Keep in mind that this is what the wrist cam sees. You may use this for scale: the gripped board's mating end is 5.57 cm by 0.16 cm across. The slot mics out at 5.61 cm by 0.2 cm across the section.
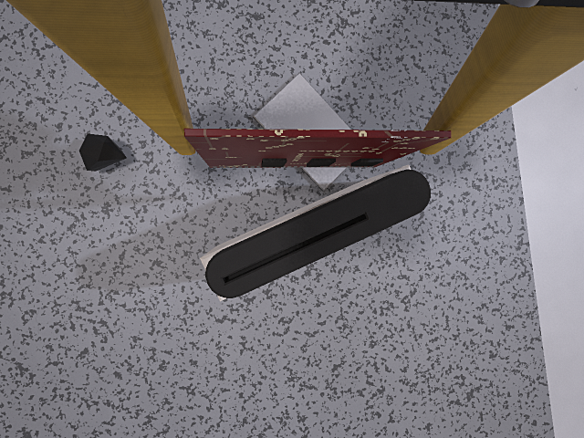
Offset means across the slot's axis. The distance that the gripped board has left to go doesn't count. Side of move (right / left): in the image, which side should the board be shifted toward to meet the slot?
Right
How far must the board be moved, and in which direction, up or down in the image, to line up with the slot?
28.4 mm down
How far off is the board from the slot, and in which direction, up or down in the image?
28.4 mm up
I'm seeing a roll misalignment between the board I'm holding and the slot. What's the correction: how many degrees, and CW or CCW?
23° CCW
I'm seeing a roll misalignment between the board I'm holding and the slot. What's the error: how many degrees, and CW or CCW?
23° CW
